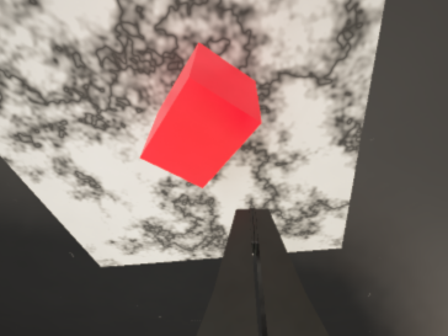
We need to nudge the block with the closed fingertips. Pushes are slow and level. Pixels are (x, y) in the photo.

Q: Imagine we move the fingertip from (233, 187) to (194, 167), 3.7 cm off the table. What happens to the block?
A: It slides, and turns clockwise by about 20° (seen from above).
